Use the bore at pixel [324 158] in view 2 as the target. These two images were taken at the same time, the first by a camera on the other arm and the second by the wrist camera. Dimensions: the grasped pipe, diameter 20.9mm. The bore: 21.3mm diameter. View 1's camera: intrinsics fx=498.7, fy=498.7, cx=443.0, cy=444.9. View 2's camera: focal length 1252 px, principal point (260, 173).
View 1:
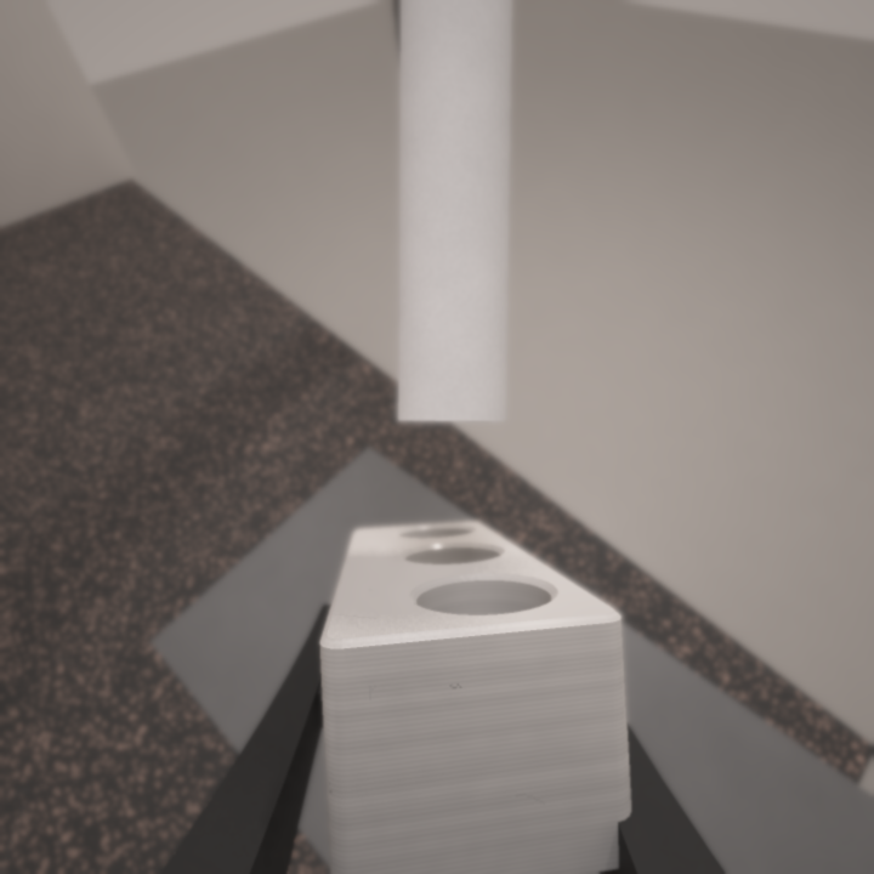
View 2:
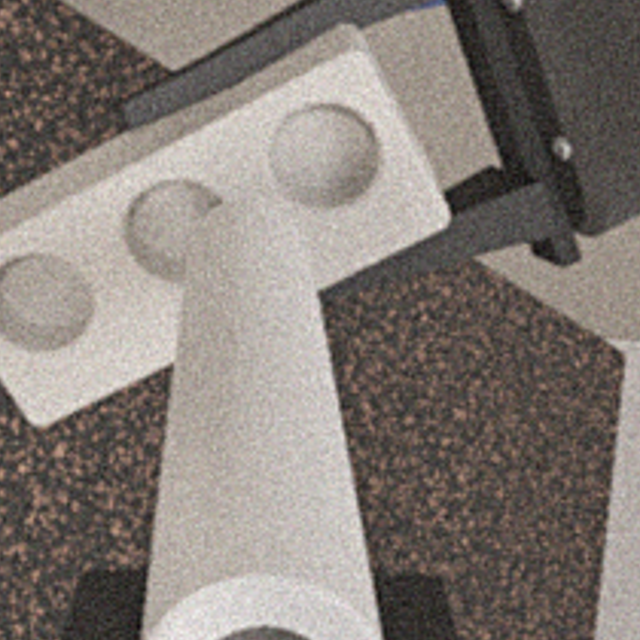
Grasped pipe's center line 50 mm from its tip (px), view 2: (251, 373)
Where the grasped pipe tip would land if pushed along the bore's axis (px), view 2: (250, 202)
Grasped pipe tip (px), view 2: (247, 257)
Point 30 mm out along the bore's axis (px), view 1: (473, 402)
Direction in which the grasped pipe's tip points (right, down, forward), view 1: [-0.01, 1.00, 0.04]

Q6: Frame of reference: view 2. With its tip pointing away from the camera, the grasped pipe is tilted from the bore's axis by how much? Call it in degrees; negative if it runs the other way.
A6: 4

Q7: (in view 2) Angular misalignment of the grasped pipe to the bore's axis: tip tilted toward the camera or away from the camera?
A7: Away

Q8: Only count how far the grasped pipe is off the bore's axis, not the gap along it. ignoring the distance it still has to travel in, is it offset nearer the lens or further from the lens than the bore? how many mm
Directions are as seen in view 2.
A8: further from the lens, 8 mm
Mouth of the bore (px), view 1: (483, 591)
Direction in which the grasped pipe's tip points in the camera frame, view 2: [-0.02, -0.25, 0.97]
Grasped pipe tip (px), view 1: (452, 421)
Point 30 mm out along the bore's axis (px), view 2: (331, 212)
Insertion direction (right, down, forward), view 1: [0.05, 1.00, -0.01]
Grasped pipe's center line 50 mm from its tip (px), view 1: (454, 155)
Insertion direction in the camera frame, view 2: [0.01, -0.31, 0.95]
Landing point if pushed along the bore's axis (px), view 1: (459, 568)

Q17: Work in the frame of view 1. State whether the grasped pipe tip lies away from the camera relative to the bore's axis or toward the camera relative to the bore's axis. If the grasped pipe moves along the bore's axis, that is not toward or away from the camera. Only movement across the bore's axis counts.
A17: Away

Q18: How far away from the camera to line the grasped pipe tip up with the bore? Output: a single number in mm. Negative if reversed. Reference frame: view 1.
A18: -16
